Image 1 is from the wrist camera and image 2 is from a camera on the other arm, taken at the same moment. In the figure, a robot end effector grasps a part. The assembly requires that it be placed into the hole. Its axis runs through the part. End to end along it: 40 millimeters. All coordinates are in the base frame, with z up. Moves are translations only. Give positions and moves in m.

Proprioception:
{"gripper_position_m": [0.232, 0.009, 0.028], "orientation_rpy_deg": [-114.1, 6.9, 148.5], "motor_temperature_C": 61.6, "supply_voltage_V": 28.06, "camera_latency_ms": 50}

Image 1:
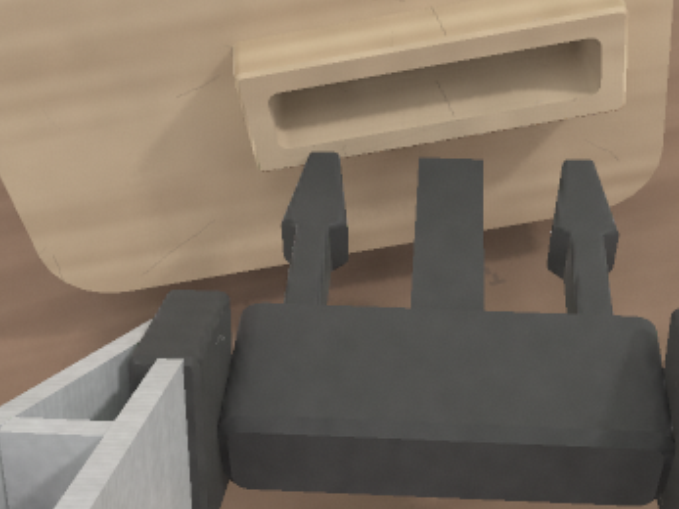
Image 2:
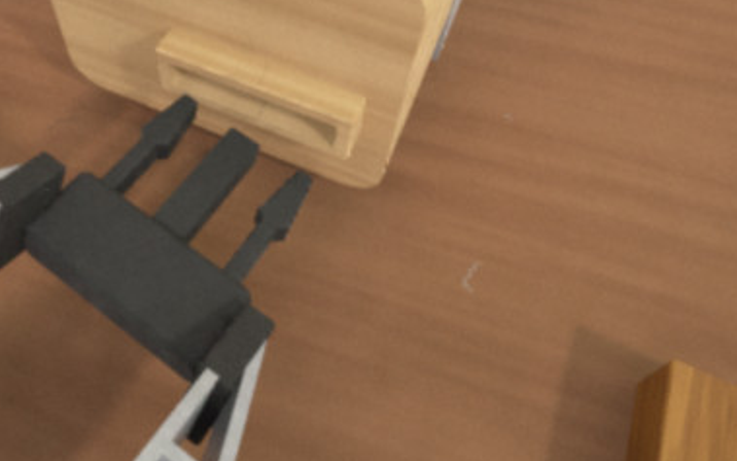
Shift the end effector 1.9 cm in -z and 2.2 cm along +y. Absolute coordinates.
[0.232, 0.031, 0.009]

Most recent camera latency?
50 ms
